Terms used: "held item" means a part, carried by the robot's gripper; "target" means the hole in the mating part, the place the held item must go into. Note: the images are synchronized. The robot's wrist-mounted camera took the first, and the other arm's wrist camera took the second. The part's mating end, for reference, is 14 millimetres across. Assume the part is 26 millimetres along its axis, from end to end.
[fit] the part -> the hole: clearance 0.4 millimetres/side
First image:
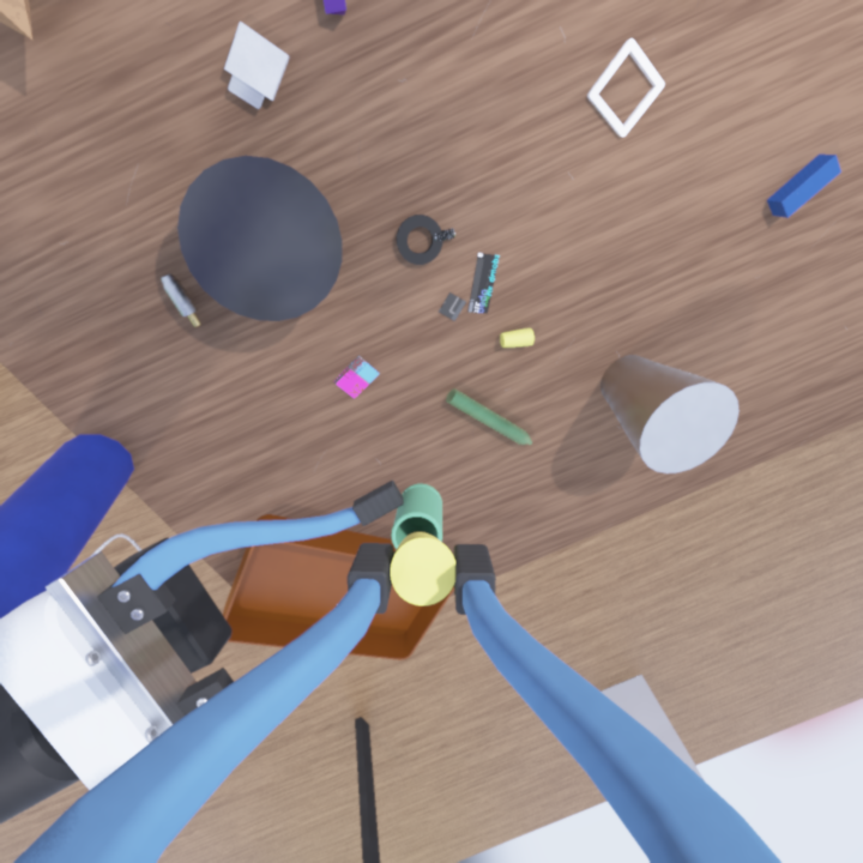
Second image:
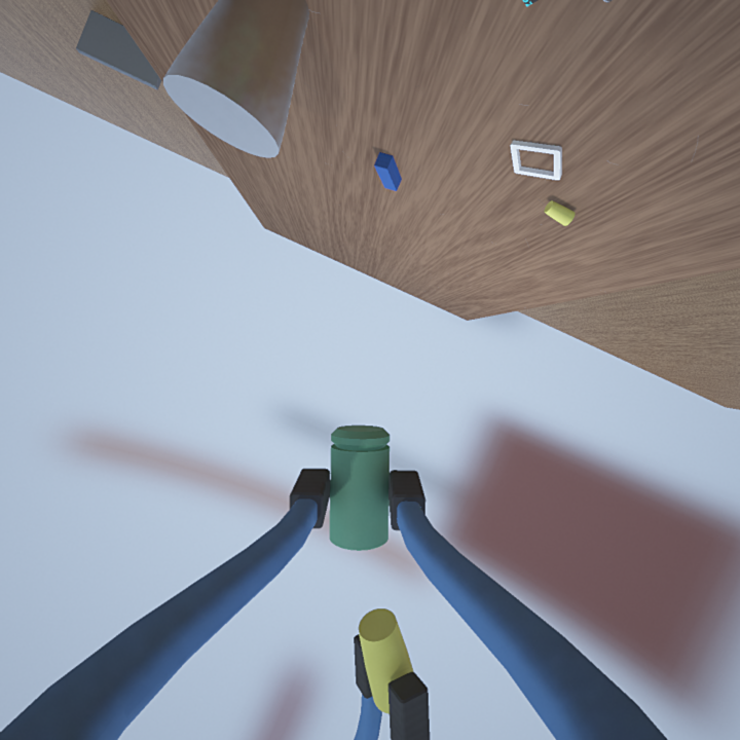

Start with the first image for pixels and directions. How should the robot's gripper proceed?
Swing the part's tail end 3° left and 19° farther from the camera, pivoting on its tip. Shift the part 1 mm left and 8 mm farther from the camera. Then guide it straight in.
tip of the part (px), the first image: (419, 554)
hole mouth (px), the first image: (416, 536)
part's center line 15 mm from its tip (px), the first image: (421, 563)
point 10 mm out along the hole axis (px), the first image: (415, 549)
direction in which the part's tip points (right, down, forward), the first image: [-0.06, 0.11, 0.99]
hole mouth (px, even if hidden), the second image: (358, 538)
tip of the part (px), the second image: (377, 624)
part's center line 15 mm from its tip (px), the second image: (387, 662)
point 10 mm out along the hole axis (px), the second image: (358, 572)
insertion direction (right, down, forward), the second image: [0.02, -1.00, 0.00]
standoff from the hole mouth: 29 mm
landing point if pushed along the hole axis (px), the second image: (378, 531)
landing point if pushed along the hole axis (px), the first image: (423, 514)
